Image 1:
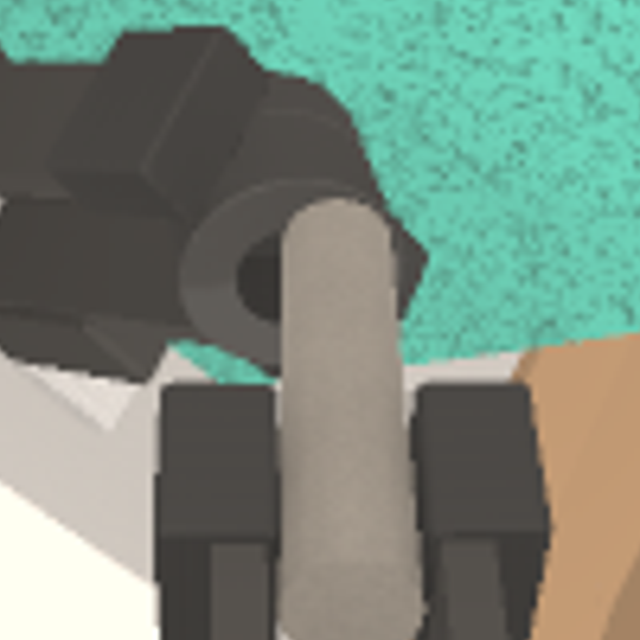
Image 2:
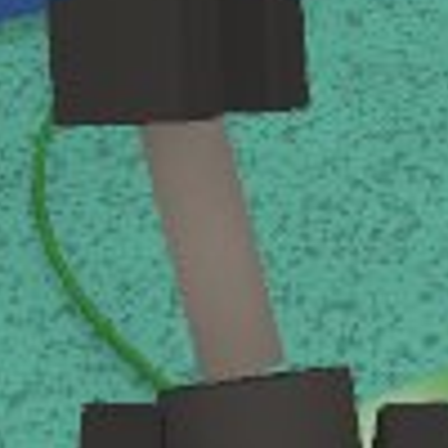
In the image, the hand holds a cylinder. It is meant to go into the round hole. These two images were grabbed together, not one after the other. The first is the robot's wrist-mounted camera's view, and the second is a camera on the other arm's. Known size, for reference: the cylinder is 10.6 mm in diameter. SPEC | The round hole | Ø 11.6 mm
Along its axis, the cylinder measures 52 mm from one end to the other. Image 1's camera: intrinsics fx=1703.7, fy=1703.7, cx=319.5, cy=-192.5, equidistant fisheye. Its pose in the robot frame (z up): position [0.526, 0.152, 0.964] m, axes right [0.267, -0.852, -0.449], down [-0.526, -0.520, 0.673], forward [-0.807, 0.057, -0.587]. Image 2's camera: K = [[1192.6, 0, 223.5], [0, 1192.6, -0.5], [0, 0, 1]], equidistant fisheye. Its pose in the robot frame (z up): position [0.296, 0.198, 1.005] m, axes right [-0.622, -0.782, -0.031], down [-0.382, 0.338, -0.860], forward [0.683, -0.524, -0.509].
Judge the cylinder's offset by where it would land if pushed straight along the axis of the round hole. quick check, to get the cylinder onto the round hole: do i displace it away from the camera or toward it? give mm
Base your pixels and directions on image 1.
away from the camera, 2.8 mm

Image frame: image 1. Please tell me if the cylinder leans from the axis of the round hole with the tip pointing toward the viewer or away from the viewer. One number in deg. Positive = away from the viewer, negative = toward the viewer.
3.9

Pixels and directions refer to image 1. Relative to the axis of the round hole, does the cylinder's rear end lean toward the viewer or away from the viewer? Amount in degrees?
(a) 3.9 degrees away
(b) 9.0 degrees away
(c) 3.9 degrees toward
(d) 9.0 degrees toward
c

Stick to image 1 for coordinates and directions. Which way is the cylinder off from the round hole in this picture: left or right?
right

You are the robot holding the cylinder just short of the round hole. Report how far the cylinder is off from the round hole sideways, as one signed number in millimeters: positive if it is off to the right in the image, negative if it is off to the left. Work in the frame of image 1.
+5.0 mm

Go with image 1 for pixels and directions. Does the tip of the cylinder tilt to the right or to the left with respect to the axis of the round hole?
right
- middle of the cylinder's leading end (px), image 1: (336, 245)
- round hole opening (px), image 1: (293, 277)
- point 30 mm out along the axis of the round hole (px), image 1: (350, 470)
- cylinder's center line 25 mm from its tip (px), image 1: (342, 397)
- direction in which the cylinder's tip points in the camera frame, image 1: [-0.01, -0.29, 0.96]
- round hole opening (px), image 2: (253, 378)
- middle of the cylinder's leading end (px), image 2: (243, 370)
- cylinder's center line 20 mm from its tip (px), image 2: (203, 211)
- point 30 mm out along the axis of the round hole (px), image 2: (220, 128)
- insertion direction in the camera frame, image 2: [0.13, 0.95, -0.28]
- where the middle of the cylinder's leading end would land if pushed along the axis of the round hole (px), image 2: (244, 378)
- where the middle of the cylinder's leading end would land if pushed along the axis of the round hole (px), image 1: (335, 240)
